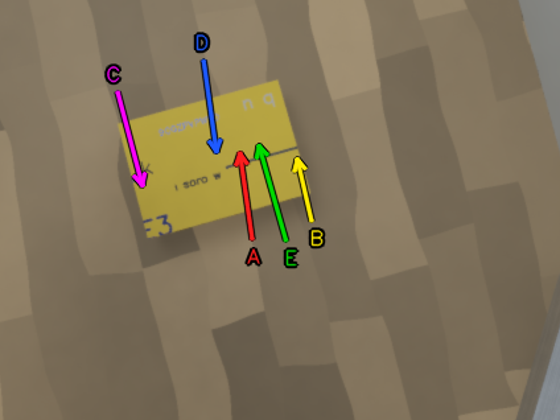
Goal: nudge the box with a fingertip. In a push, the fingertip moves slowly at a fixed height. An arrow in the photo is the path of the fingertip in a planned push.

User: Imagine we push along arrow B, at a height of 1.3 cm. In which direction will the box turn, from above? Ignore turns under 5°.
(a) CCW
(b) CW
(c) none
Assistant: a
